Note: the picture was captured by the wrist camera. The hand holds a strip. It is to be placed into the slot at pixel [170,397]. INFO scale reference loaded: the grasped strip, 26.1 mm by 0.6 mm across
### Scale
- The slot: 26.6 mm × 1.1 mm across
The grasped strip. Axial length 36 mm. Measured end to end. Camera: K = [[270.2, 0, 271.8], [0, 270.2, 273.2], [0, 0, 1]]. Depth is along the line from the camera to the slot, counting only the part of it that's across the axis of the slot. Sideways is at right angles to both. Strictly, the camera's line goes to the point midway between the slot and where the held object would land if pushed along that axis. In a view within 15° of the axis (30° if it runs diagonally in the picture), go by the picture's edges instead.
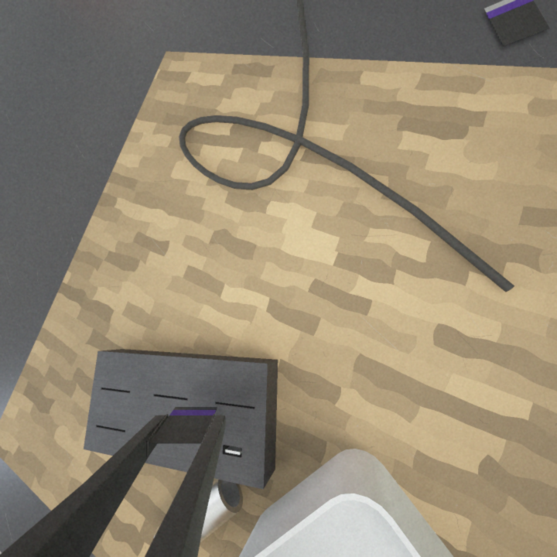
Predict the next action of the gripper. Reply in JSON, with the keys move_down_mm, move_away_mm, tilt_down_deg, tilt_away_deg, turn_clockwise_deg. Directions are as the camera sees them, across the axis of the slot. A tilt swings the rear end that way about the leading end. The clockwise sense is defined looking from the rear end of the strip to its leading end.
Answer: {"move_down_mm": -12.0, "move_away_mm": 21.6, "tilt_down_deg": -17, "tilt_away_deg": 12, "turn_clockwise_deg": 0}

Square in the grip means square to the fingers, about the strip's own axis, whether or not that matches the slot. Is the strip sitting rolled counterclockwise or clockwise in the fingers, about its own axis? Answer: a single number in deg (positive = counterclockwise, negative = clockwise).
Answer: 0

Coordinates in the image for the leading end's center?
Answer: (196, 407)

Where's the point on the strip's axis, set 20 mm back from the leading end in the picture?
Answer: (186, 425)

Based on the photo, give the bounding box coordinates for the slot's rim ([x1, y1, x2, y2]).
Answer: [153, 394, 187, 400]

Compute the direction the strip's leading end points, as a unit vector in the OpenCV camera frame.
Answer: [0.00, 0.00, 1.00]

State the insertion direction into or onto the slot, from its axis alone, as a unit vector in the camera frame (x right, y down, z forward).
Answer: [0.30, 0.19, 0.93]

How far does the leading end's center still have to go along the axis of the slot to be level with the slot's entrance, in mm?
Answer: 6 mm

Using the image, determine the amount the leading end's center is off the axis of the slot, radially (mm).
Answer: 25
